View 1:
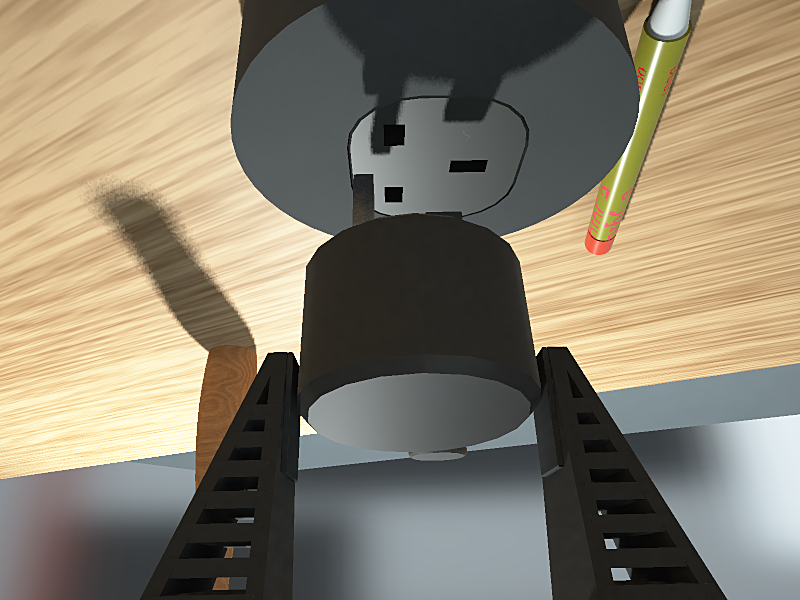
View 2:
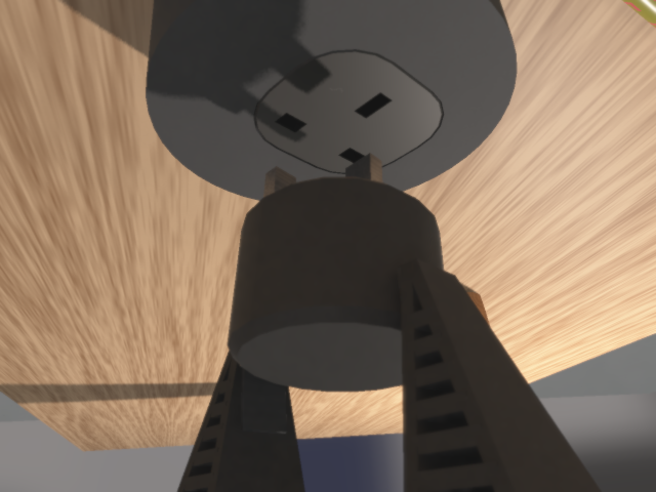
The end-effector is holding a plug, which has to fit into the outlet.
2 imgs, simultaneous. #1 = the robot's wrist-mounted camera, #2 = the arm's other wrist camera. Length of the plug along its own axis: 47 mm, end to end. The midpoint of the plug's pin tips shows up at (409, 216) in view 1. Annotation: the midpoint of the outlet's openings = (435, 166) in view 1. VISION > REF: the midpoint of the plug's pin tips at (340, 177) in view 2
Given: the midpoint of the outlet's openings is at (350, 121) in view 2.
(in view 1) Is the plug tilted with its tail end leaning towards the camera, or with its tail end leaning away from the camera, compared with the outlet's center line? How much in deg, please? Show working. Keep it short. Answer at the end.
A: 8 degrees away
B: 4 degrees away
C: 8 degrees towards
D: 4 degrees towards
Leading end at (409, 216)
30 mm back along its center line: (414, 336)
If it were straight, that would be at (414, 344)
The difference has a component of 6.9 px towards the camera
At about 1.7 px/mm, that's 6.9 / 1.7 = 4.1 mm
Its tail end leans asin(4.1 / 30) = 8° that way, so its leading end points away from the camera
So: C
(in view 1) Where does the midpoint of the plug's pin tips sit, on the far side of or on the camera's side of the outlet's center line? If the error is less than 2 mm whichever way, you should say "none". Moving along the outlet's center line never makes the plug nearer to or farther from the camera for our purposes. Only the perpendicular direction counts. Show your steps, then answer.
View 1: leading end at (409, 216), outlet at (435, 166)
View 2: leading end at (340, 177), outlet at (350, 121)
Let g be the gap along the axis, d the offset away from view 1's camera, and s the offset to the right in view 1
s ≈ -6.5 mm
In view 1 it looks 10.3 mm out along the axis: 0.8 g + 0.6 d + 0.02 s = 10.3
In view 2 it looks -4.0 mm across the axis (right is positive): 0.69 d + 0.73 s = -4.0
Solving: g = 12.2 mm, d = 1.1 mm
So: none
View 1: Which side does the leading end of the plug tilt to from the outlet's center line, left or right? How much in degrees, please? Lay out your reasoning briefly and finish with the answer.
Leading end at (409, 216)
30 mm back along its center line: (414, 336)
If it were straight, that would be at (414, 344)
The difference has a component of 1.5 px right
At about 5.04 px/mm, that's 1.5 / 5.04 = 0.3 mm
Its tail end leans asin(0.3 / 30) = 1° that way, so its leading end points left
So: left, 1 degree
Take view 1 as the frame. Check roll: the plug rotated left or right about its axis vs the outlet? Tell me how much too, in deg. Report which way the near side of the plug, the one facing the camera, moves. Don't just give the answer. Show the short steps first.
Across its leading end, its midline runs from (357, 217) to (460, 215)
Matched to the outlet, that would run from (357, 217) to (460, 215)
So it's rolled about 0°
So: 0 degrees
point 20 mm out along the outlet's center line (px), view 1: (440, 243)
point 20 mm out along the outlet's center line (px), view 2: (358, 190)
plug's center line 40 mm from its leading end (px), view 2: (339, 330)
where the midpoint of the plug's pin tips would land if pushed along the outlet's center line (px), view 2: (336, 136)
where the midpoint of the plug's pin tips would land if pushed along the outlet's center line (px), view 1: (407, 171)
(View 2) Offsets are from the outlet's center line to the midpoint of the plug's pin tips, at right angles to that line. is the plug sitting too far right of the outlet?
no
